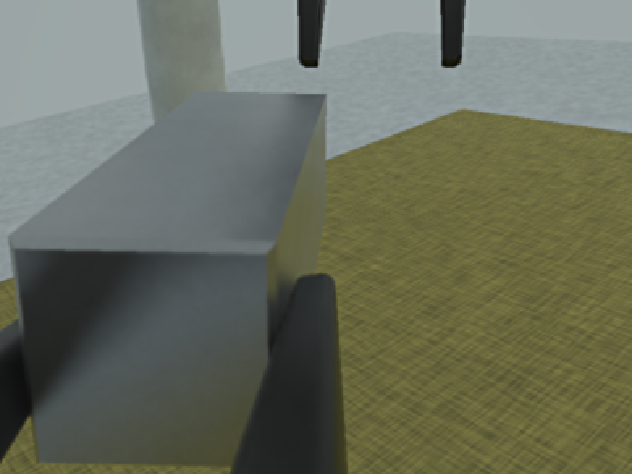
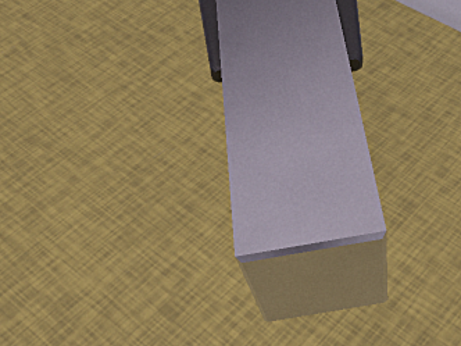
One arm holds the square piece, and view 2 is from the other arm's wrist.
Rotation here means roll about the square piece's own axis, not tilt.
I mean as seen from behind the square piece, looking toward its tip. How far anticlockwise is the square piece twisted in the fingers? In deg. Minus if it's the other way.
-7
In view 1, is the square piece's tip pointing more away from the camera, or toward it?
away
